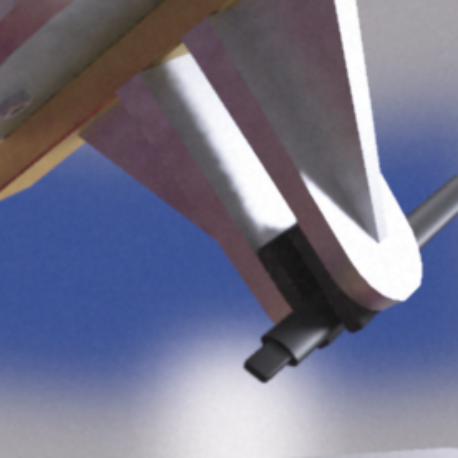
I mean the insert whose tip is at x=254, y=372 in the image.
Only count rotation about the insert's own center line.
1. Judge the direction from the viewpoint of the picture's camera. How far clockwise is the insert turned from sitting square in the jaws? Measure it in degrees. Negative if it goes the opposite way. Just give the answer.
-25
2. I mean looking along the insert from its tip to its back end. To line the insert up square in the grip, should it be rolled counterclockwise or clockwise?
Clockwise
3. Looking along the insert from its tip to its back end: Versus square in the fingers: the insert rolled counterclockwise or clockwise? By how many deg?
Counterclockwise, 25°
